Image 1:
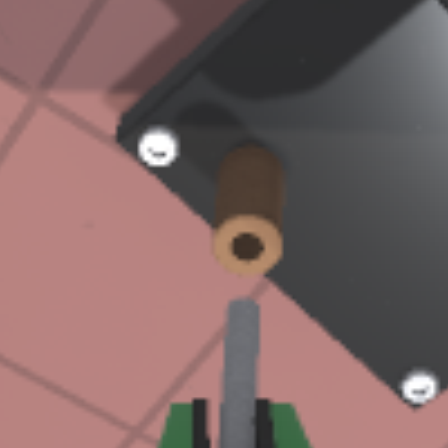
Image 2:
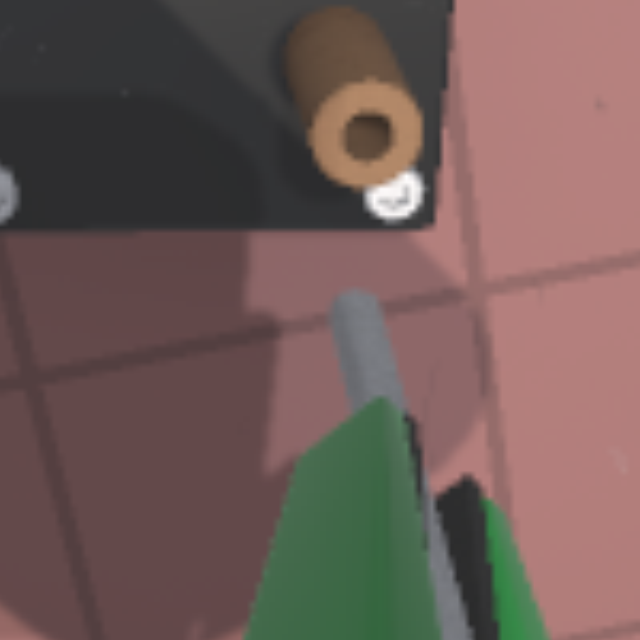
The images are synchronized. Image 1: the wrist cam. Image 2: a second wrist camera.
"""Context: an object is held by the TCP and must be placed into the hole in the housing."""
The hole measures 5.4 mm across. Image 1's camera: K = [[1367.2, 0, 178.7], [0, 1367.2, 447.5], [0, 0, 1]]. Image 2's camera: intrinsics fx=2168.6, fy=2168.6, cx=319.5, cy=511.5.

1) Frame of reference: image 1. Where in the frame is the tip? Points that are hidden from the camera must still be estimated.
(243, 309)
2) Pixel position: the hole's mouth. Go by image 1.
(247, 247)
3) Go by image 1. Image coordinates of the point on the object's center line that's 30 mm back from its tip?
(237, 440)
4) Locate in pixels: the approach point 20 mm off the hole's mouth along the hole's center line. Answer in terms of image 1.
(243, 319)
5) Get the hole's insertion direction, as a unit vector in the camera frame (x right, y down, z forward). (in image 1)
[0.07, -0.65, 0.76]
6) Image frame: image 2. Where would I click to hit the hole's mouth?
(368, 137)
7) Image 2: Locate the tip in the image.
(353, 310)
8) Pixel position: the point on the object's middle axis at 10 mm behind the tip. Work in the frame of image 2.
(367, 364)
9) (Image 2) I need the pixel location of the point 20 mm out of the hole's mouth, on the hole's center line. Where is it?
(401, 218)
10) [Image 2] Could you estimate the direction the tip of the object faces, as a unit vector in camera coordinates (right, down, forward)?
[-0.11, -0.54, 0.83]
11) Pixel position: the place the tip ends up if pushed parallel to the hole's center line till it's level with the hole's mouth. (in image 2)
(312, 186)
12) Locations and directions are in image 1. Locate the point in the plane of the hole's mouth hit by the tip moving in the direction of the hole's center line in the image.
(248, 206)
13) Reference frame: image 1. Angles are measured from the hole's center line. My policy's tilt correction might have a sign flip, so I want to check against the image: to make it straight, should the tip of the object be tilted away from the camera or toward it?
The tip should be tilted toward the camera.
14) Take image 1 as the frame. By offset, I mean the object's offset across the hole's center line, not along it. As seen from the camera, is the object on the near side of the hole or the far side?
near
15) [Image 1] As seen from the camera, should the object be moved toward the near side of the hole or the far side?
far
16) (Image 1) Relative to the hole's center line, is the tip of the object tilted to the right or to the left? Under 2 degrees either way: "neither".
neither
